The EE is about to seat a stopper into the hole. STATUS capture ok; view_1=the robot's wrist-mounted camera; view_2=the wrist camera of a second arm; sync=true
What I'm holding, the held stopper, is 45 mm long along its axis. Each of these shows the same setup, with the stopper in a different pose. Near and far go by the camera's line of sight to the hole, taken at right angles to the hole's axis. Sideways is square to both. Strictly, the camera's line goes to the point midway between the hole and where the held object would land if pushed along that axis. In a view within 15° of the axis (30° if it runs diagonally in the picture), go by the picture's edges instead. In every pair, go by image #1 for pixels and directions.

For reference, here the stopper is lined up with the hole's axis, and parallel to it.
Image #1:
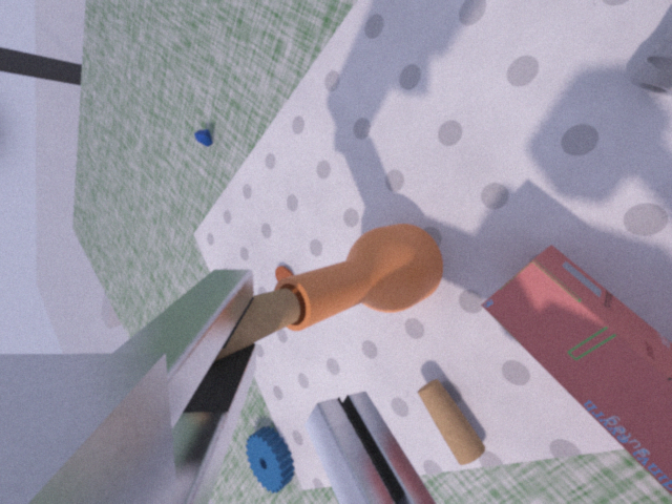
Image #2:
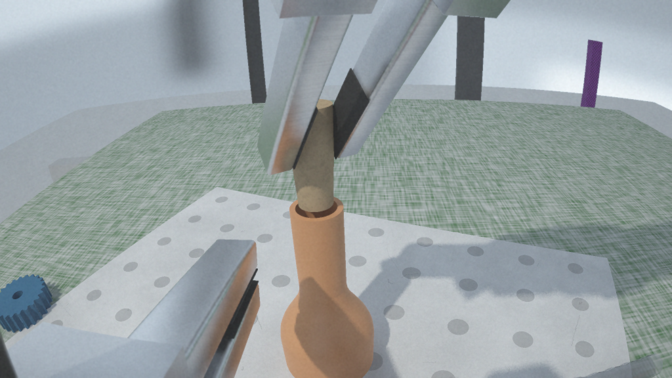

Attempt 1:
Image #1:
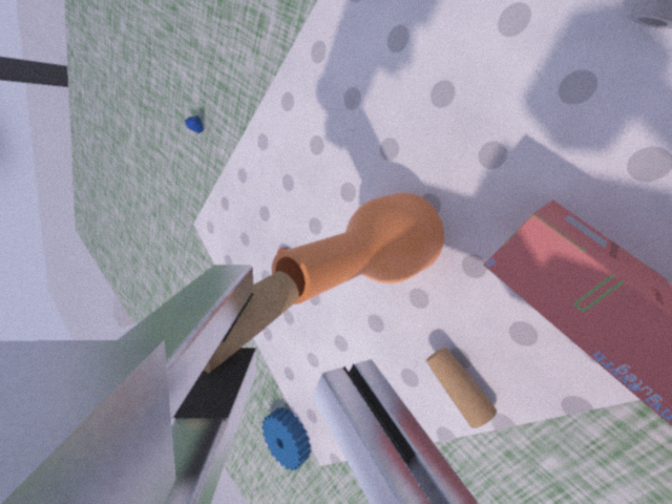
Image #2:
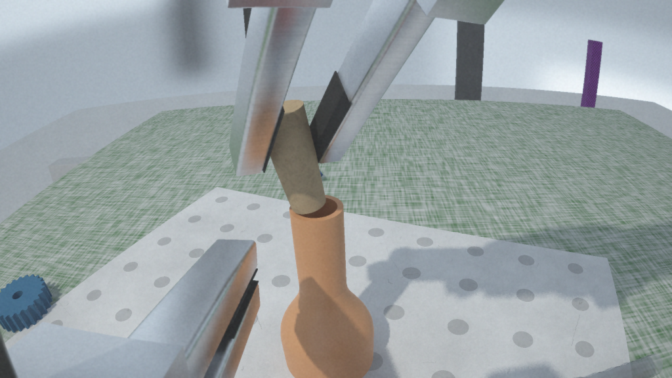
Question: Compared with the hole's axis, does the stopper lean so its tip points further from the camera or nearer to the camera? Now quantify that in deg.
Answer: Nearer, 5 degrees

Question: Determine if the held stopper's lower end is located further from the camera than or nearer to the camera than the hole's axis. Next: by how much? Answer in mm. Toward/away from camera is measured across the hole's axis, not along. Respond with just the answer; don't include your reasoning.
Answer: Further, 1.3 mm

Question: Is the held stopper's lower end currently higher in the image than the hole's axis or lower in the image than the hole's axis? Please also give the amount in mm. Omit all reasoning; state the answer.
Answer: Lower, 3.3 mm

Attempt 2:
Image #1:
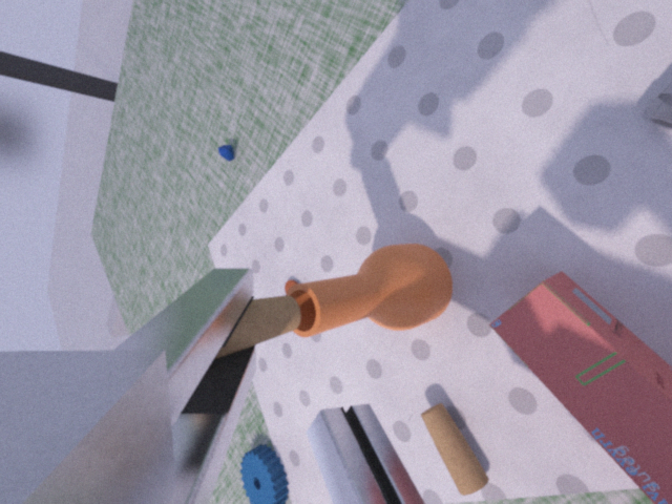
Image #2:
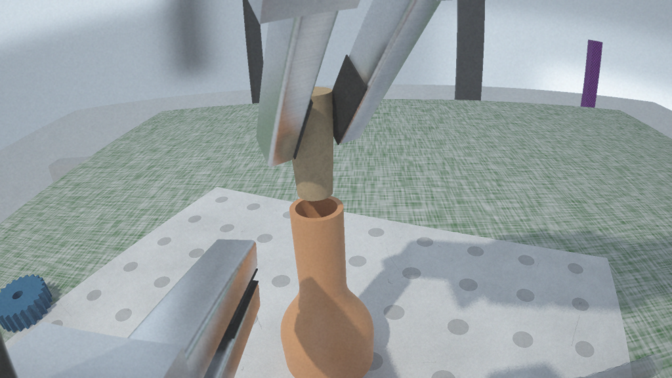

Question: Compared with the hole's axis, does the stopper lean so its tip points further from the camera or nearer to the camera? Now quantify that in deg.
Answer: 0 degrees

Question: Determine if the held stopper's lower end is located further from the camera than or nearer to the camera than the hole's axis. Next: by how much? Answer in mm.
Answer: Further, 0.2 mm

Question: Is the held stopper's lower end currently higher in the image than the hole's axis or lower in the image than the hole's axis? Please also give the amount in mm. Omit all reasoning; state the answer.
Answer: Higher, 0.2 mm

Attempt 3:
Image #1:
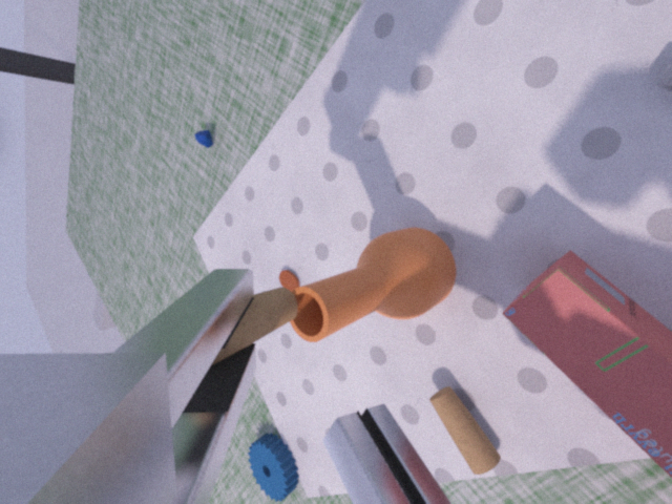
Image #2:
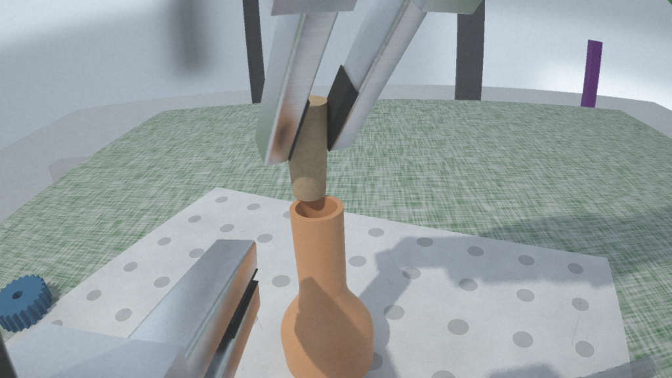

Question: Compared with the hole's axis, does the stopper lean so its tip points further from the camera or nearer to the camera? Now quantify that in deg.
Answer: Further, 3 degrees

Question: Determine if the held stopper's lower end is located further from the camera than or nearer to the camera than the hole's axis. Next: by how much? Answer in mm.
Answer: Further, 9.7 mm

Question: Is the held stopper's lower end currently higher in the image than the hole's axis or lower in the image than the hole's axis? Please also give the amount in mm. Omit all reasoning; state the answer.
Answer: Higher, 7.8 mm

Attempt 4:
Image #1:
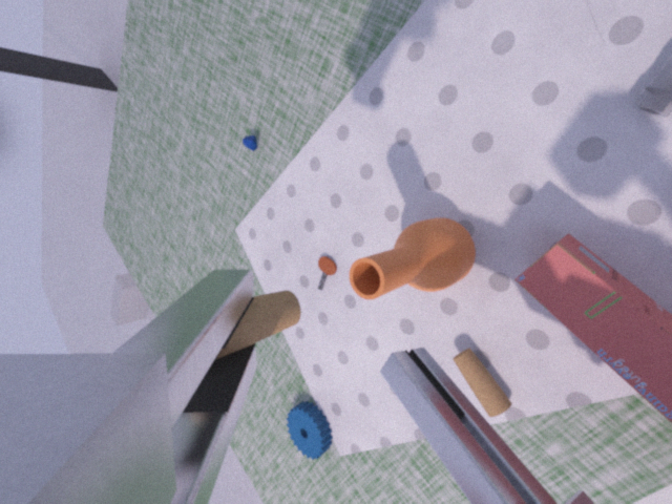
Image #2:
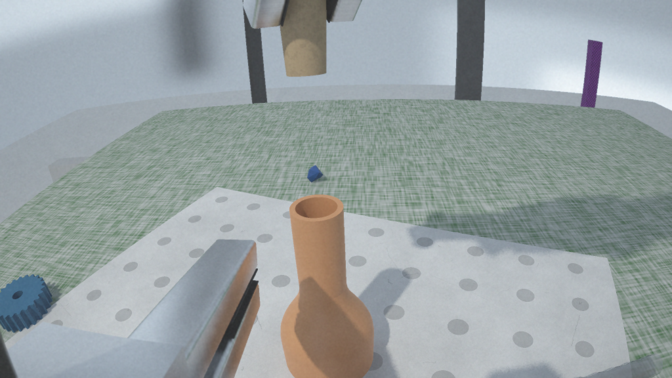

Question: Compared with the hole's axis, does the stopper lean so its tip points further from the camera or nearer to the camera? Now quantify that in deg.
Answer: Nearer, 2 degrees

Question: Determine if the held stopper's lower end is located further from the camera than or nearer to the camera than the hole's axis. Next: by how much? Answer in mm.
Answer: 0.0 mm

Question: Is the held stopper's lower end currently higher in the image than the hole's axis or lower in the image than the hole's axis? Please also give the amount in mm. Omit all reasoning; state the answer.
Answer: Lower, 0.1 mm
